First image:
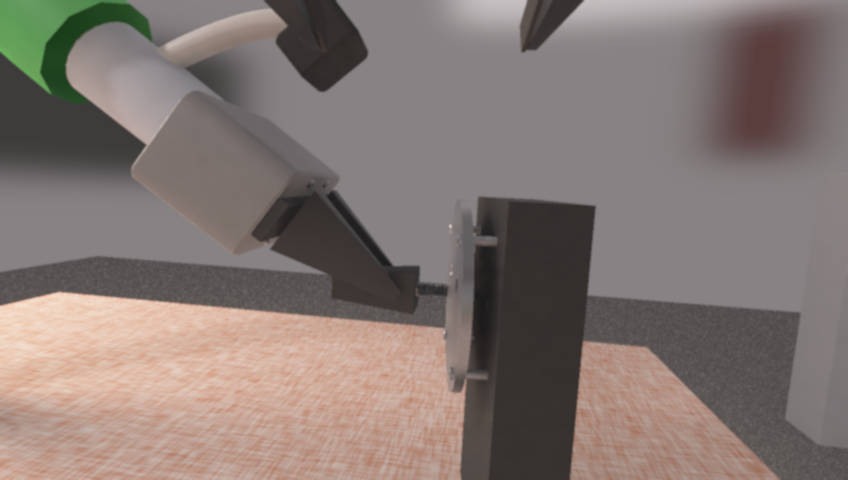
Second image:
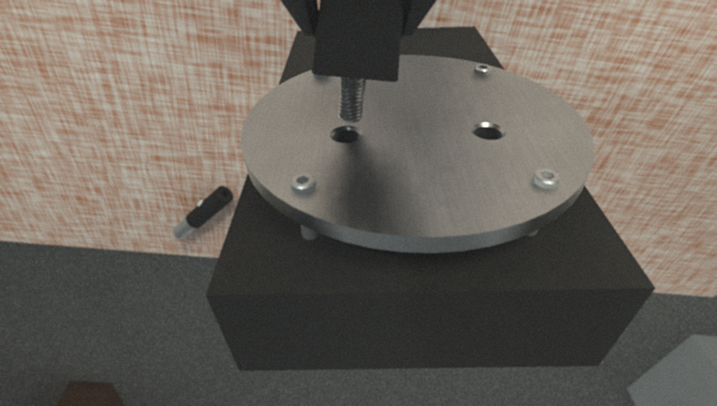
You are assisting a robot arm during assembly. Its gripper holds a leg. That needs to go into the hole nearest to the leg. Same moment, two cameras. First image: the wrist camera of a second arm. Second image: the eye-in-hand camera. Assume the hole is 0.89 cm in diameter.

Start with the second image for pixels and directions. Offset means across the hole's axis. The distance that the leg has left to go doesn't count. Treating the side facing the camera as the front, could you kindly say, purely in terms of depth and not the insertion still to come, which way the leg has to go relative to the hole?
Toward the front

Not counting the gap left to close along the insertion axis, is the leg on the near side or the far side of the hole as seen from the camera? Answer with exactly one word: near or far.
far
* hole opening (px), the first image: [456, 285]
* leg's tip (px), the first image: [449, 291]
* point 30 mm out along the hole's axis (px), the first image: [402, 282]
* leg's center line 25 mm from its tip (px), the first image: [405, 288]
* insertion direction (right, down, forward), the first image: [1.00, 0.05, 0.01]
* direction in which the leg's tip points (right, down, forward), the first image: [0.99, 0.07, -0.11]
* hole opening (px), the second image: [346, 134]
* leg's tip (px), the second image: [350, 117]
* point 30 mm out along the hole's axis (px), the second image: [341, 38]
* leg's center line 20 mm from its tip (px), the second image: [355, 56]
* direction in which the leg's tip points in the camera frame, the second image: [-0.10, 0.75, 0.65]
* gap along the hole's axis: 3.7 mm
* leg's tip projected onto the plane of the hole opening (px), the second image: [350, 127]
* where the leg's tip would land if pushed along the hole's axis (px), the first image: [455, 292]

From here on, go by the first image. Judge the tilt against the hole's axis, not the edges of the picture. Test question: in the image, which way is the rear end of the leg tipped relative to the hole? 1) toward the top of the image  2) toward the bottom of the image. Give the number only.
1

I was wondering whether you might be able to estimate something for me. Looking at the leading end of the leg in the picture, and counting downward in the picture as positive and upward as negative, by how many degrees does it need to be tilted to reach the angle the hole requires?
-2°
